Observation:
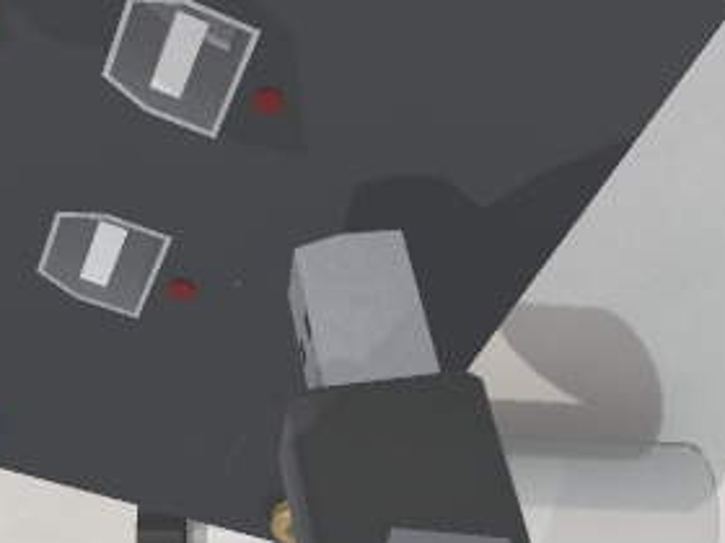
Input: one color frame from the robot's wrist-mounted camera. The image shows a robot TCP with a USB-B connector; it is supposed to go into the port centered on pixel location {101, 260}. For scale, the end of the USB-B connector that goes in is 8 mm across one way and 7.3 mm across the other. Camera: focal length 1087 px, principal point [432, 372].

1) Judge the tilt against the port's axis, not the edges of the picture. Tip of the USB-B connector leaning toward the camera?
Yes
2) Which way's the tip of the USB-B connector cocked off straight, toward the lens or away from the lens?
Toward
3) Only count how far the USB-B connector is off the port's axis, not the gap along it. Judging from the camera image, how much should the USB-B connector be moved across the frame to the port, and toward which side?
17 mm toward the left
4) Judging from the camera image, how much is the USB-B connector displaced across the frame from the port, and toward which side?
17 mm toward the right
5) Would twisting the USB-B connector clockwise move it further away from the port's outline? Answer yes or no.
No
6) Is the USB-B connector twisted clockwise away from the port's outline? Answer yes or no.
No
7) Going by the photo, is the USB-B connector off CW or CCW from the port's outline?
It's off 19° CCW.
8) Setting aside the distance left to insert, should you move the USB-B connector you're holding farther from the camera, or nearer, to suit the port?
Farther
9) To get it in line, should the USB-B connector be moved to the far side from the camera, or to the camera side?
To the far side from the camera, 11 mm.
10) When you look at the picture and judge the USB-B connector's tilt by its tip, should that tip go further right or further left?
The tip should go further right.
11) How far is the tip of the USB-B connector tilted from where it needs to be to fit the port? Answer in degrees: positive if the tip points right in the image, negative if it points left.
-16°
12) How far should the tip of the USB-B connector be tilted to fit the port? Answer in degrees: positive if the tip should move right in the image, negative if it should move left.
+16°
